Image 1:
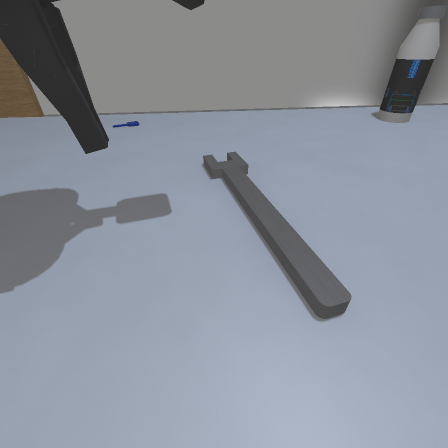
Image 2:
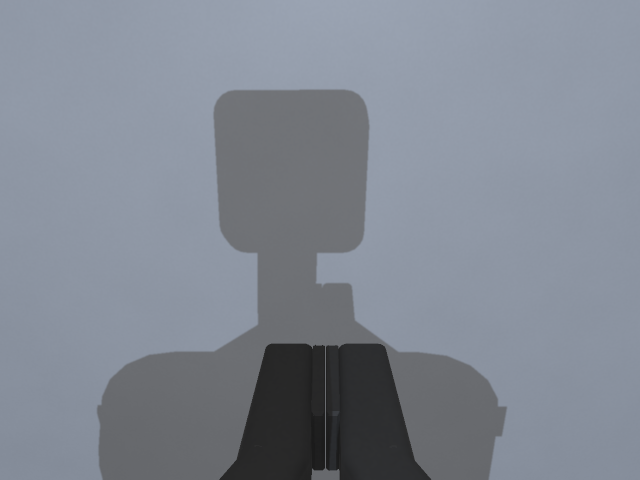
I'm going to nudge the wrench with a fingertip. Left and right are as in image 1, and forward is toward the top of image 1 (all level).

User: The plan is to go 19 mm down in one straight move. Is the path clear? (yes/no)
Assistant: yes
